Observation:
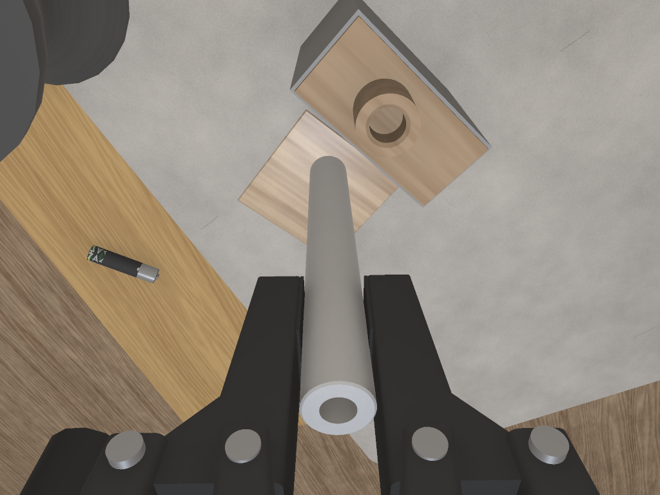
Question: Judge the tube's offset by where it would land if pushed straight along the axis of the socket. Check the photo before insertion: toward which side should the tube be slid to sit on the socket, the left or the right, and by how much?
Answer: The right, 22.2 mm
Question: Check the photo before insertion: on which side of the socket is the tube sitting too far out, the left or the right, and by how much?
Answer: The left, 22.2 mm
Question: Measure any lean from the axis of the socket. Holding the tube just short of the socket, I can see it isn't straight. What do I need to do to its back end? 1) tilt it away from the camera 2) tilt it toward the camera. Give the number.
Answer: 1
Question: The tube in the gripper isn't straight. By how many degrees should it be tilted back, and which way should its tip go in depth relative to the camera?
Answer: 2°, tip toward the camera
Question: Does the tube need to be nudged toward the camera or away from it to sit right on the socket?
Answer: Toward it
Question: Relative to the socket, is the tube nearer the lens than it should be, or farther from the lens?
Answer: Farther
